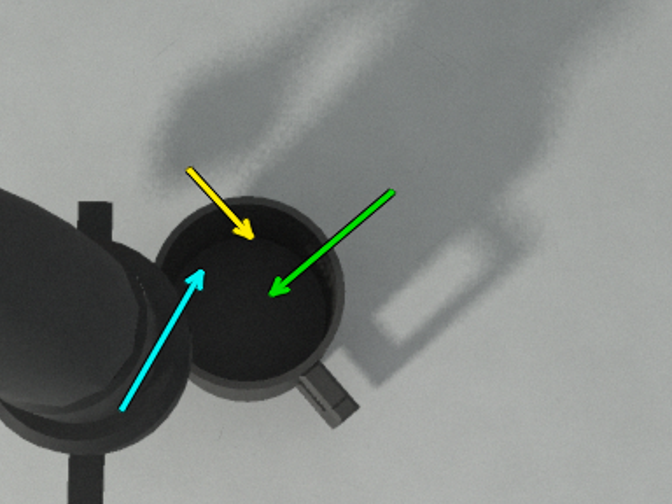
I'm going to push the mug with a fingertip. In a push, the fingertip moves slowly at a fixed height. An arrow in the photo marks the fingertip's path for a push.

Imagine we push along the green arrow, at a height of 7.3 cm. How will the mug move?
It slides along with almost no turn.
